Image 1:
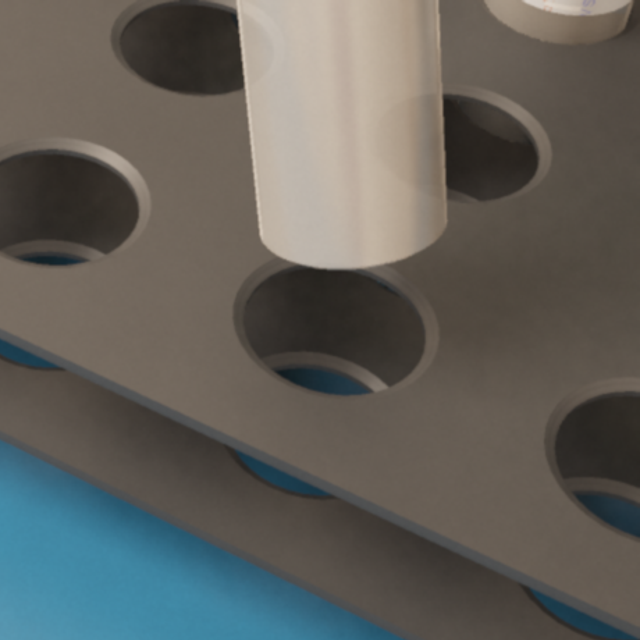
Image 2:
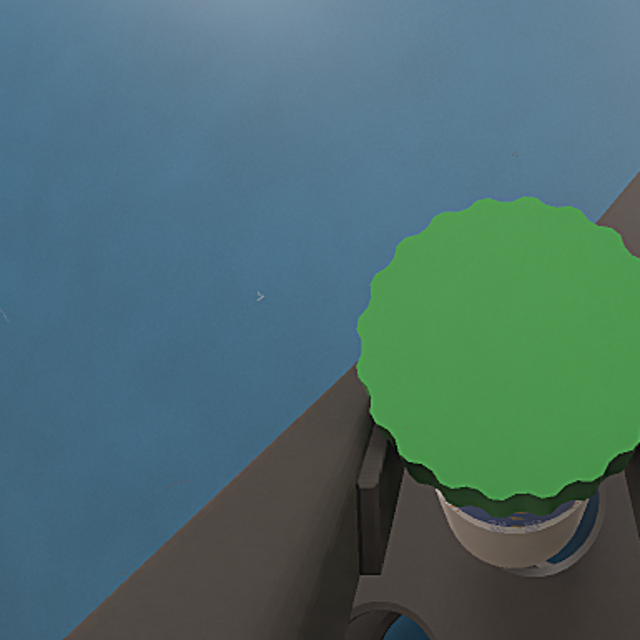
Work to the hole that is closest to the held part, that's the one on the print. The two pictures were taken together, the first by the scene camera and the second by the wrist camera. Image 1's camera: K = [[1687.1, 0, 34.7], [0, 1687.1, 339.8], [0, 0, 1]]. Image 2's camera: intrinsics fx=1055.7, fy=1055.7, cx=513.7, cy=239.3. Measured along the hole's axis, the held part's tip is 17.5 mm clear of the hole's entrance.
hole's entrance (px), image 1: [335, 321]
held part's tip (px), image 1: [353, 230]
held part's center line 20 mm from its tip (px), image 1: [344, 107]
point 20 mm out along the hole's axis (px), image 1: [356, 229]
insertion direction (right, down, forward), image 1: [-0.02, 0.68, 0.74]
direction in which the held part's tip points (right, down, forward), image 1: [0.15, 0.86, 0.48]
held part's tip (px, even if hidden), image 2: [514, 496]
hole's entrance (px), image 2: [532, 497]
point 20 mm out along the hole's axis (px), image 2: [499, 492]
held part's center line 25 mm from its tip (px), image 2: [514, 472]
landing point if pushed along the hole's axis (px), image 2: [542, 500]
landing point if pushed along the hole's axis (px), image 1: [334, 311]
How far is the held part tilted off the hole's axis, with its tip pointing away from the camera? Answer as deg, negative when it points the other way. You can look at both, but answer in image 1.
-15.2
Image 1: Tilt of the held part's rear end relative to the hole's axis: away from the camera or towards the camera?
away
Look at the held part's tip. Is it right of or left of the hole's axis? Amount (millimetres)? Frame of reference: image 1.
0.4 mm left
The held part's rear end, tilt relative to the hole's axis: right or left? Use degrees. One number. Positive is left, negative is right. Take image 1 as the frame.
14.7
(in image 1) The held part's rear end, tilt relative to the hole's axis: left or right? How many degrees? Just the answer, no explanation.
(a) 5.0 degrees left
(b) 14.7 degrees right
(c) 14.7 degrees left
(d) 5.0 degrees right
c
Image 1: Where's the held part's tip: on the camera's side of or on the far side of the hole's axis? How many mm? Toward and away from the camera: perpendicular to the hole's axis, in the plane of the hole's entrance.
2.3 mm to the far side
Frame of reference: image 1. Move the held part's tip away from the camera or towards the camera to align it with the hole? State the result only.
towards
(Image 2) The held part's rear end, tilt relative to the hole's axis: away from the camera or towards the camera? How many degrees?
18.9 degrees towards
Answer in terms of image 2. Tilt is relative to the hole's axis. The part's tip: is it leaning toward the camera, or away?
away
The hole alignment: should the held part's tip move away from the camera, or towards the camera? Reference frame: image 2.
away
